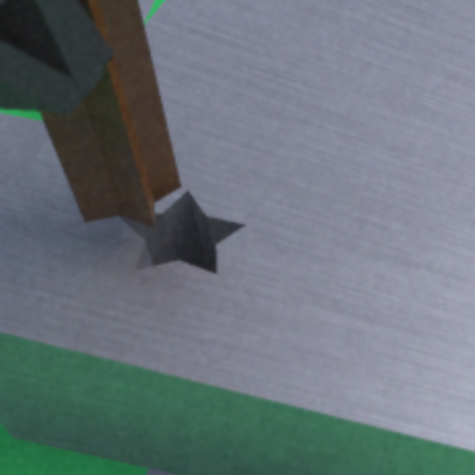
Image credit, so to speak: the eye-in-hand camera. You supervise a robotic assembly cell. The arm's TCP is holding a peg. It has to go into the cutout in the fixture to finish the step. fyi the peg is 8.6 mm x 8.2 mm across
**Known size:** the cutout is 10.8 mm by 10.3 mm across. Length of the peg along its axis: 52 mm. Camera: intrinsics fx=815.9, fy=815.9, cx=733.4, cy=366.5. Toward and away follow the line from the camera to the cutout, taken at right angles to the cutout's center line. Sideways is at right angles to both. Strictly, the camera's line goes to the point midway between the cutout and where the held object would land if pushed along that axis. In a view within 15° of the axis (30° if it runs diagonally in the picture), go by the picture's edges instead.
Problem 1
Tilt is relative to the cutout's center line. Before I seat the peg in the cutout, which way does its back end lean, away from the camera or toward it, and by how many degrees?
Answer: Toward the camera, by 3 degrees.
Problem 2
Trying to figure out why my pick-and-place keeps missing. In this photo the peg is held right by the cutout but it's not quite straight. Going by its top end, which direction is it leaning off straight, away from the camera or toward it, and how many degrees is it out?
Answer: Toward the camera, 3°
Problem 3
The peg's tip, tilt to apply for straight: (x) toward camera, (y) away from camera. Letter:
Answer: x
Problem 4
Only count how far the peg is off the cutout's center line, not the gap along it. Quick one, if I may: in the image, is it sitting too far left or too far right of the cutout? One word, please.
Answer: left
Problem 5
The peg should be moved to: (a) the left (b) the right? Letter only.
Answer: b
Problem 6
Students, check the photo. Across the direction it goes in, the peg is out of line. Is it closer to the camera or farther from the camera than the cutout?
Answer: Farther
